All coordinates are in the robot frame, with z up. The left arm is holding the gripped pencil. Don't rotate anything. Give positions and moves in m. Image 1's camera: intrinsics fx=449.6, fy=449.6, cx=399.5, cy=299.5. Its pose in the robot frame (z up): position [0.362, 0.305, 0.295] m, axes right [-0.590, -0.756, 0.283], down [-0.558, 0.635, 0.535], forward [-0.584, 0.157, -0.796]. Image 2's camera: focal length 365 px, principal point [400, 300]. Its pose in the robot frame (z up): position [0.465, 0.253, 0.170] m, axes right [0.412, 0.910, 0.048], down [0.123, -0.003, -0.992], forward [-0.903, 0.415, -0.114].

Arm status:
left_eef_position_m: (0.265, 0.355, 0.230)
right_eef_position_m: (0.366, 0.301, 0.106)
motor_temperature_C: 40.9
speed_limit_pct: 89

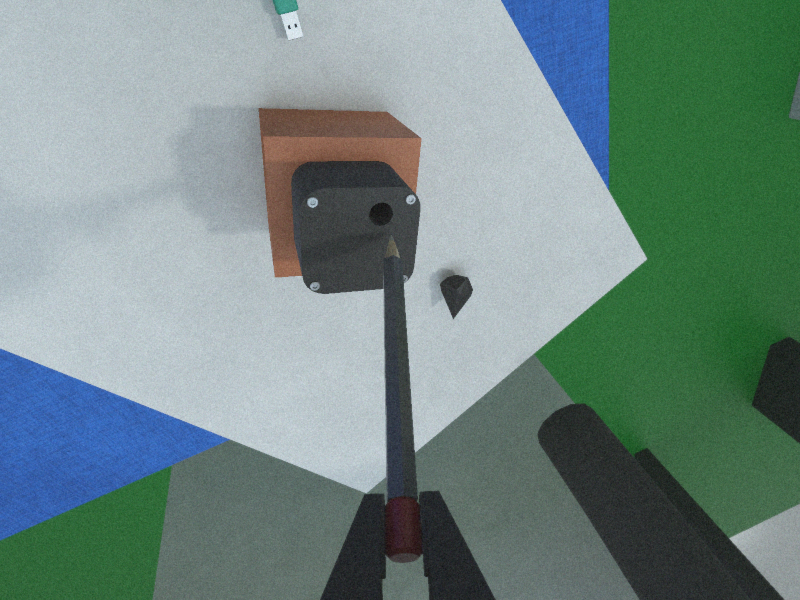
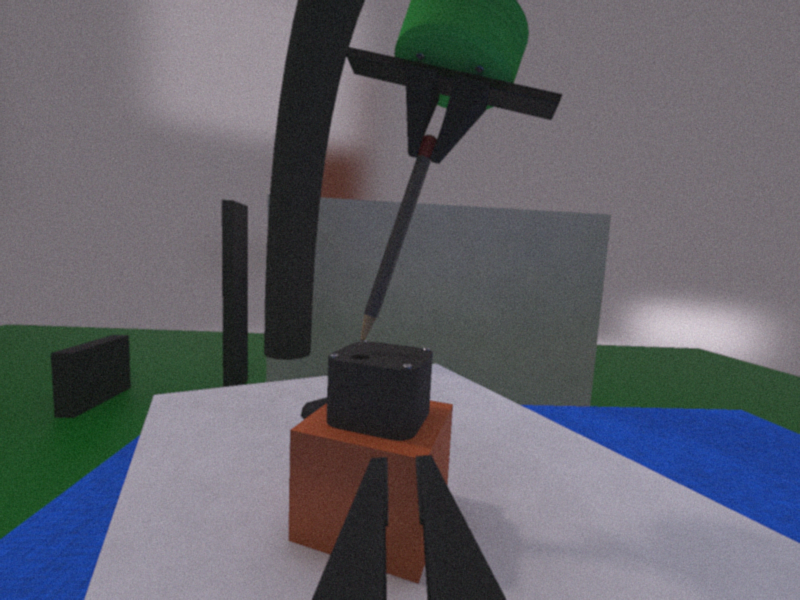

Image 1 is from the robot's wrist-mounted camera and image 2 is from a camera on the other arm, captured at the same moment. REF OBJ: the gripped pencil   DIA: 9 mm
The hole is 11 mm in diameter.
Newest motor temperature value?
40.9 C
